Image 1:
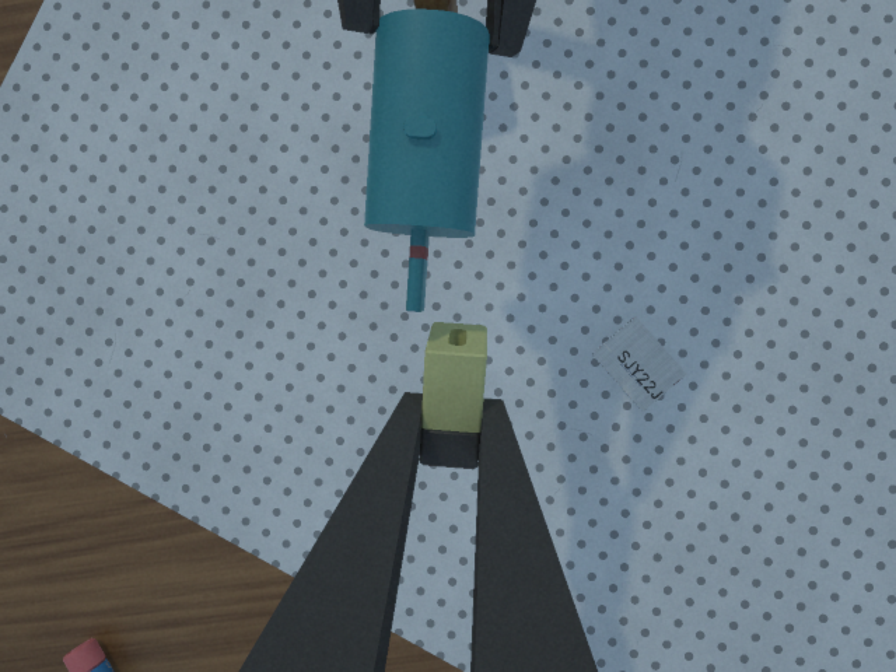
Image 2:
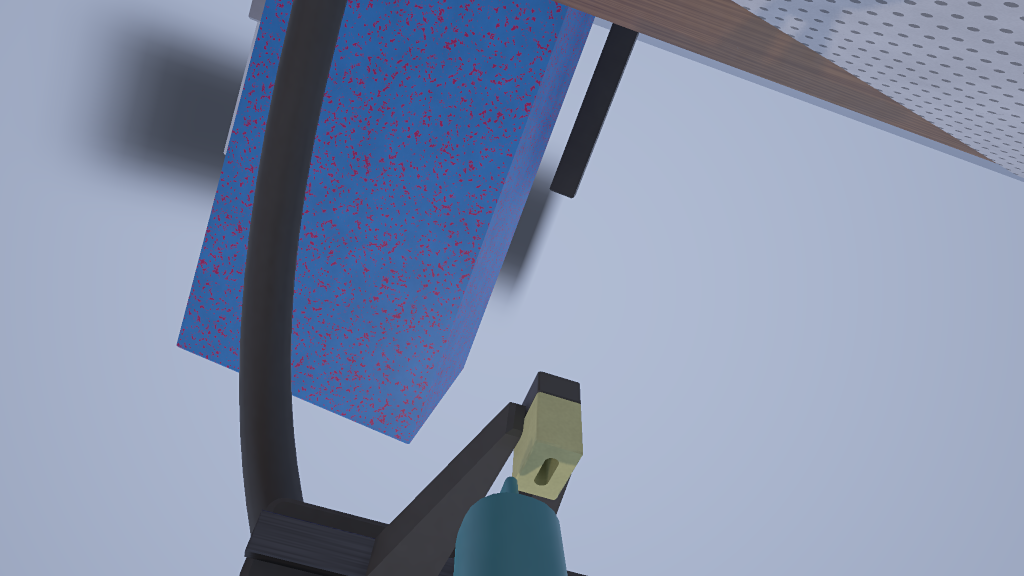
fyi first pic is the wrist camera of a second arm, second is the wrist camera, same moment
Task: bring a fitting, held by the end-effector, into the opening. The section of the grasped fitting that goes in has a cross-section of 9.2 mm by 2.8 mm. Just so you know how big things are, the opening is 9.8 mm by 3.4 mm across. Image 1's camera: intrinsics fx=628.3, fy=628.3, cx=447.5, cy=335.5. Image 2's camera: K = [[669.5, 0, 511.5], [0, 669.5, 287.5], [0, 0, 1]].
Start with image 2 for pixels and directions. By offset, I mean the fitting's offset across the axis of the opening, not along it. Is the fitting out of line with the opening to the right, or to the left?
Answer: left
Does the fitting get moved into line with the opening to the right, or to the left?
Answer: right
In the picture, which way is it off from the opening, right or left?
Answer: left
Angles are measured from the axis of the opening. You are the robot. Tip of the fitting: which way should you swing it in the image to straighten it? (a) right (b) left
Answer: a
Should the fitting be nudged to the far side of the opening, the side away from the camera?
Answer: No
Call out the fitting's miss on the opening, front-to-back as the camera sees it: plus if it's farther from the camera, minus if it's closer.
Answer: +0.8 mm
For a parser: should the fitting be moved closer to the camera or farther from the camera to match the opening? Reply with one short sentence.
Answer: It should be moved closer to the camera.
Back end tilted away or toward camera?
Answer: toward
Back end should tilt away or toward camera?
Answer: away
